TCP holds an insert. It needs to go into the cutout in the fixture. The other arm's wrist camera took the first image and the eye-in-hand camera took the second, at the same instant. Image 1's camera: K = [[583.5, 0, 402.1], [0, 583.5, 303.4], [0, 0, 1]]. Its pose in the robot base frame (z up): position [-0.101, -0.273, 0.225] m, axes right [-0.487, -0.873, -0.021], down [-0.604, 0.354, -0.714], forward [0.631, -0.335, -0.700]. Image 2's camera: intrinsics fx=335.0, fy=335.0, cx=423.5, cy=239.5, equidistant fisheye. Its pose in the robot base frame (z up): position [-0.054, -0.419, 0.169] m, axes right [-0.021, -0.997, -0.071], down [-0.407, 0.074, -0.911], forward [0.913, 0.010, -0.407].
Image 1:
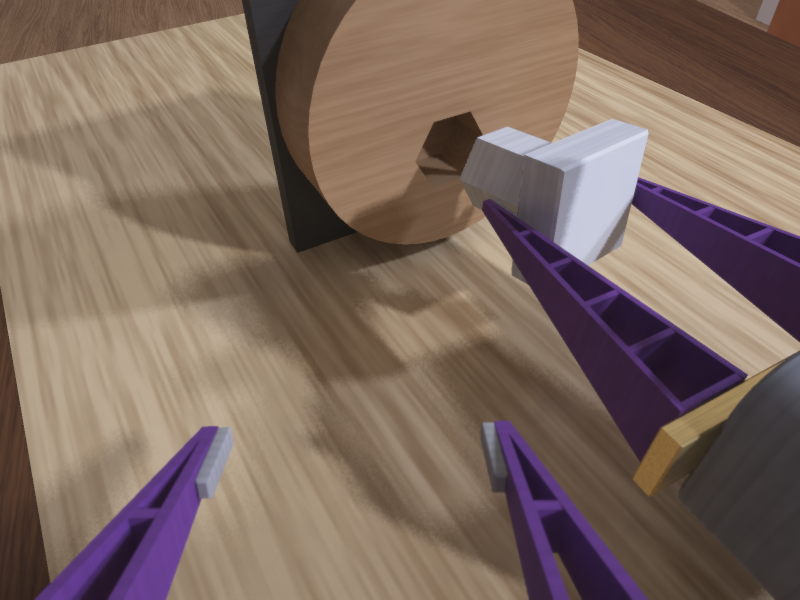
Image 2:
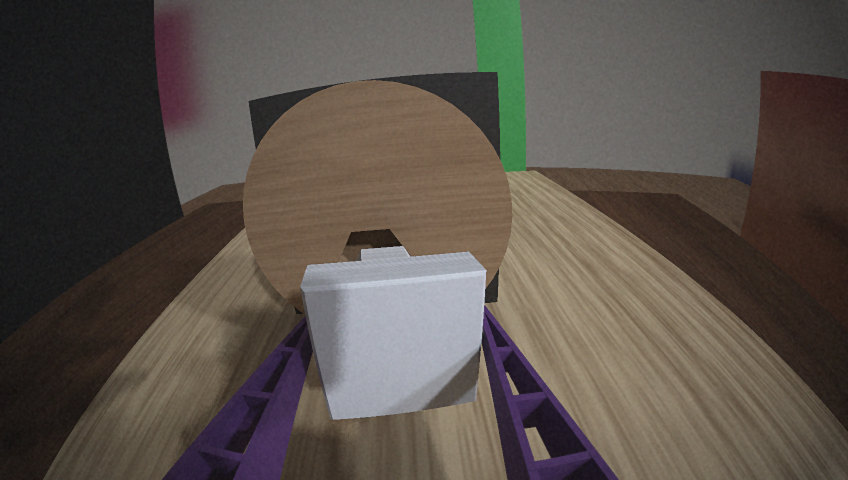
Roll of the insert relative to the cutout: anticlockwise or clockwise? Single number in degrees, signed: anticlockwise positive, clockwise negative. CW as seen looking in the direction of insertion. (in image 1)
-4

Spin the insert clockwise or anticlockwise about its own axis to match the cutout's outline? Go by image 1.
anticlockwise

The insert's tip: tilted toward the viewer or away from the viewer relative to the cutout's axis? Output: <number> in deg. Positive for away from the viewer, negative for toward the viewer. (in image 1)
-4

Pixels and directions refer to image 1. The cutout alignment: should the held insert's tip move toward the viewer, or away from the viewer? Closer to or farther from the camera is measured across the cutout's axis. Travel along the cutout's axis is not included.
toward

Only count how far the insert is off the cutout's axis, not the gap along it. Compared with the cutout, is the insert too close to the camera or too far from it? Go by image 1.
Too far

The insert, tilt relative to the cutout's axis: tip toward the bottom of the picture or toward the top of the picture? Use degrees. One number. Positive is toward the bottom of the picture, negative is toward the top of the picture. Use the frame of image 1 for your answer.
11

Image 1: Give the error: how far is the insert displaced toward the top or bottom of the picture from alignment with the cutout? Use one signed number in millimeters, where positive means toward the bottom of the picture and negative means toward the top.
-4.2 mm
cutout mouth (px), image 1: (451, 150)
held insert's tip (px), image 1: (487, 166)
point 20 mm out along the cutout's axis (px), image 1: (478, 172)
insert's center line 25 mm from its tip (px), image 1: (536, 187)
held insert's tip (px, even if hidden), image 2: (384, 280)
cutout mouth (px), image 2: (374, 260)
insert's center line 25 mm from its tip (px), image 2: (390, 310)
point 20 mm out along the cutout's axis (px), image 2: (369, 283)
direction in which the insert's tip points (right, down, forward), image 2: [-0.19, -0.30, 0.93]
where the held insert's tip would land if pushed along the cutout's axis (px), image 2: (387, 259)
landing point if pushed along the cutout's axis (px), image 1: (463, 146)
